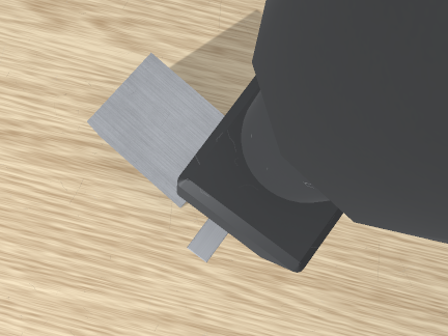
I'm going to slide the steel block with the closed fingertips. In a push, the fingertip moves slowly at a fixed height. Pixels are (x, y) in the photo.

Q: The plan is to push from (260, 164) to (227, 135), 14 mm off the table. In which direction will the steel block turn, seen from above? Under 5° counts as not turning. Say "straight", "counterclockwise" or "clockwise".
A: counterclockwise
